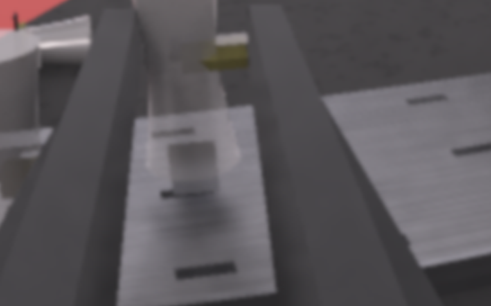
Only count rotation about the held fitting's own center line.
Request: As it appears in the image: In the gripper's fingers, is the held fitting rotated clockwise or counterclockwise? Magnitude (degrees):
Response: 0°
